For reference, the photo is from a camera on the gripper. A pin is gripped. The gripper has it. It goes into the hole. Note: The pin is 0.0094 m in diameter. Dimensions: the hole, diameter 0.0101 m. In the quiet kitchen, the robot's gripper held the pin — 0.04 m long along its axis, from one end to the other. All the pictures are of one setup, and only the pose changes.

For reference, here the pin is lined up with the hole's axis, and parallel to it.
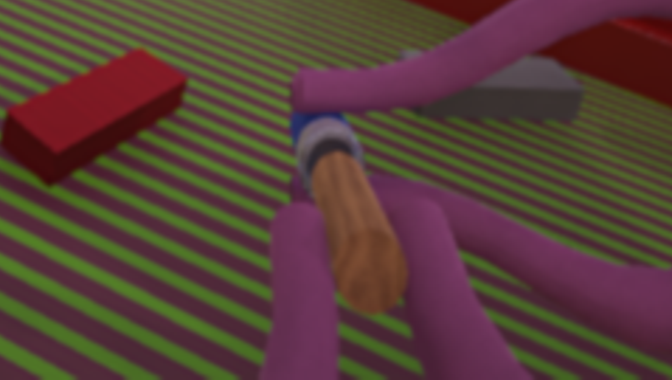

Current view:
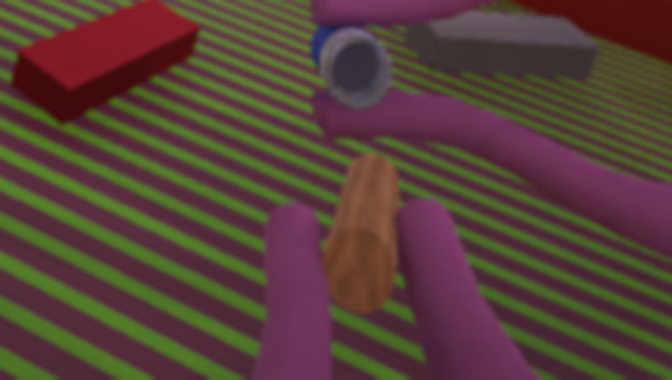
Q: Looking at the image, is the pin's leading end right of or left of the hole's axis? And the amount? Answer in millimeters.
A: right, 1.7 mm

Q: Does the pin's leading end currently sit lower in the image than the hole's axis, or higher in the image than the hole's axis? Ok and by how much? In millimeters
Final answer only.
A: lower, 17.9 mm

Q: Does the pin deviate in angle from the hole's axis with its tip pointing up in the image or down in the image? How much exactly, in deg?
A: 0 deg

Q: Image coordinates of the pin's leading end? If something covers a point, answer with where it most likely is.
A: (372, 183)

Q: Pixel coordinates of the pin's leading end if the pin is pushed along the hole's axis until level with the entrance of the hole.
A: (371, 180)

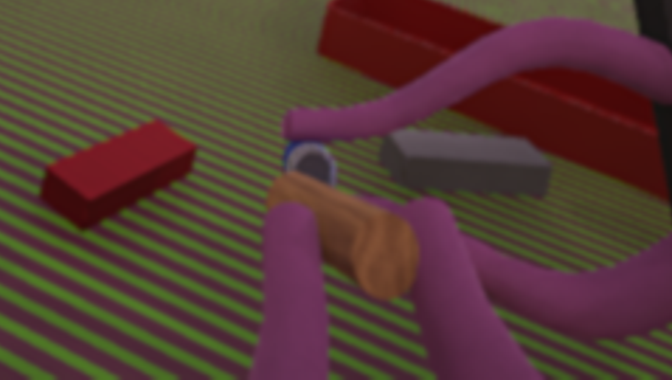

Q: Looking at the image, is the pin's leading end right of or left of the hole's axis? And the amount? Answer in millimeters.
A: left, 8.3 mm

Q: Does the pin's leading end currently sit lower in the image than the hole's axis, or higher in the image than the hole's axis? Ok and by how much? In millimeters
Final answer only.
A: higher, 3.1 mm

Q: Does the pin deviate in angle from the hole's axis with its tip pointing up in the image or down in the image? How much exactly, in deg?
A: up, 1 deg

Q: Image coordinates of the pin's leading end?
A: (291, 203)

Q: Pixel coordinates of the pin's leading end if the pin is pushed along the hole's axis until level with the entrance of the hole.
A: (280, 161)

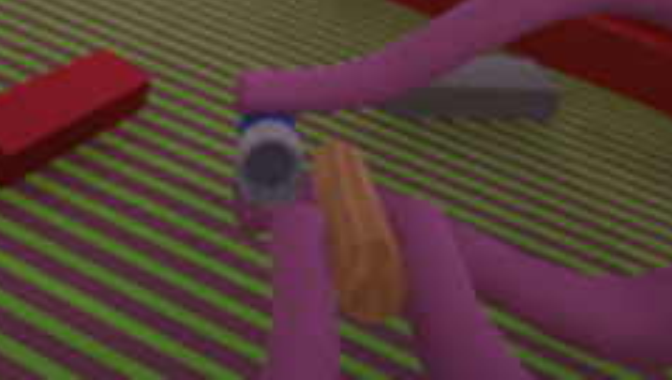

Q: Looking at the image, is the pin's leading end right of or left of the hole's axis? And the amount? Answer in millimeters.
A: right, 11.9 mm

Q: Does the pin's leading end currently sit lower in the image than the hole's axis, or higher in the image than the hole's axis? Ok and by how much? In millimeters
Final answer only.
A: higher, 1.2 mm

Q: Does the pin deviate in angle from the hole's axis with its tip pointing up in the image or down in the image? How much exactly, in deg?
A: up, 4 deg

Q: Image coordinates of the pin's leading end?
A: (337, 169)

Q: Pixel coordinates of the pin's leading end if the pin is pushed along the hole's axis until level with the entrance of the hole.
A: (335, 163)

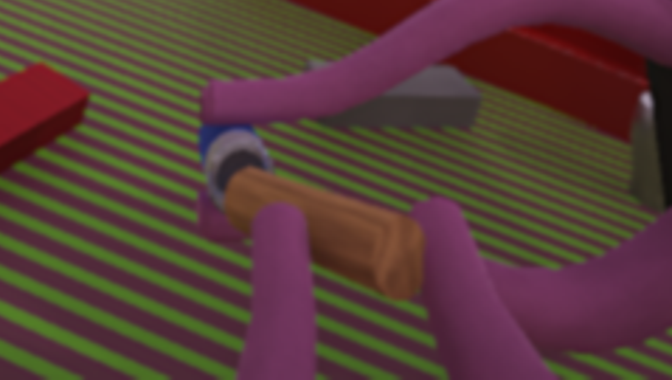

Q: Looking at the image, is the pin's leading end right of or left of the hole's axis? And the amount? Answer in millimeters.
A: left, 0.3 mm

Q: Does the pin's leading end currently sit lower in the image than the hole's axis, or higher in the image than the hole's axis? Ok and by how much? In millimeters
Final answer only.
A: 0.0 mm

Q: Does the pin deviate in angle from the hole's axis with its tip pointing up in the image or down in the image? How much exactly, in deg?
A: down, 3 deg

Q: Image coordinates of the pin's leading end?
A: (247, 199)

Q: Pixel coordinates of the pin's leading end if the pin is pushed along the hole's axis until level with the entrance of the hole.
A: (240, 180)
